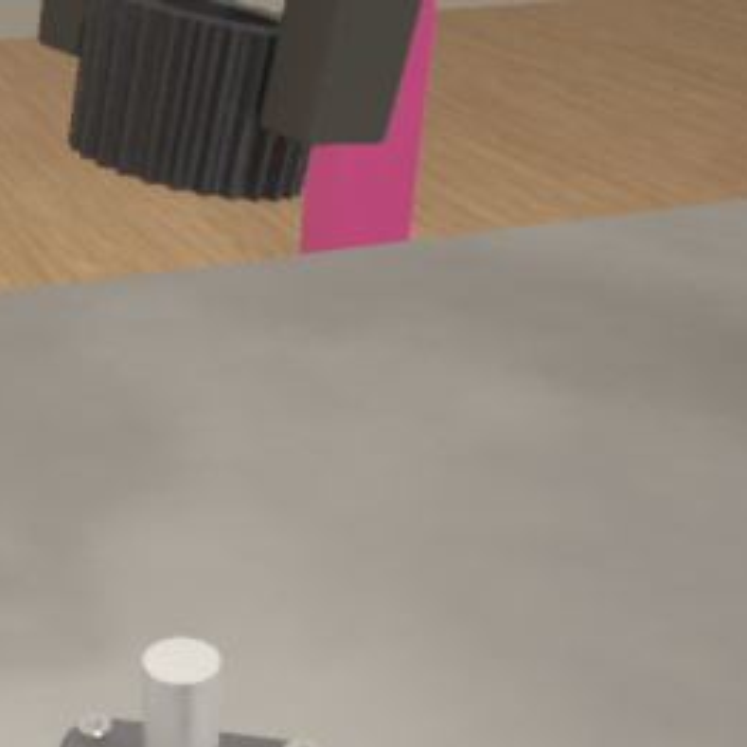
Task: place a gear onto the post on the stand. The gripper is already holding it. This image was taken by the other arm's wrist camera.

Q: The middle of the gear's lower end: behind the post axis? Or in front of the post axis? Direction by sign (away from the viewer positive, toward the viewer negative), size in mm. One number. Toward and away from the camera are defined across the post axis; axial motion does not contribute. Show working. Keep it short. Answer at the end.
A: Leading end at (185, 165), post at (181, 660)
Gap along the axis ≈ 71.5 mm
Pushed straight on, it lands at (181, 660)
Its miss has a component of 0.0 px toward the viewer
Scale that way ≈ 3.92 px/mm
Offset = 0.0 / 3.92 = 0.0 mm
Final answer: 0.0

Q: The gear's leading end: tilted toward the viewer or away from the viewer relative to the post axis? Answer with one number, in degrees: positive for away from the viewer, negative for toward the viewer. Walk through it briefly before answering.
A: If it were straight, the gear would be seen about 75° from end-on
It's seen about 78° from end-on
Its back end leans 78 - 75 = 3° away from the viewer, so its leading end points toward the viewer
Final answer: -3

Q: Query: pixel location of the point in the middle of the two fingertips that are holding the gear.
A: (203, 91)

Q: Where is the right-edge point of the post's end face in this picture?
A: (220, 660)

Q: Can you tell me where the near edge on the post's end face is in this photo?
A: (181, 683)

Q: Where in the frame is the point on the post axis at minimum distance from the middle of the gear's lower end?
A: (186, 165)
